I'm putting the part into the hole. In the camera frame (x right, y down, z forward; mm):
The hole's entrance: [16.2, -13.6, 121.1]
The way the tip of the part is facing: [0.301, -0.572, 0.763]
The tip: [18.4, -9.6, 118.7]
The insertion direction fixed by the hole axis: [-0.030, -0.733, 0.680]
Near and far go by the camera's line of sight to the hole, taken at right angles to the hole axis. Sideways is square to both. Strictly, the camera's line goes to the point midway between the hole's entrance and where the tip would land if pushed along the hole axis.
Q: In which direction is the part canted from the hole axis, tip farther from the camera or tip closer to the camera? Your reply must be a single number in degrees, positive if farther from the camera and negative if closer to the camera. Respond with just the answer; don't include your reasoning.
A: 15

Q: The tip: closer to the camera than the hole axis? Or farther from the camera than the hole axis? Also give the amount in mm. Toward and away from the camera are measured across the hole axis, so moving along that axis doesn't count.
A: 1 mm farther

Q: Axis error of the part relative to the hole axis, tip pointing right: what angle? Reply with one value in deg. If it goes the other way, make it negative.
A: 16

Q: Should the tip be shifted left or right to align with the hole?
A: Left
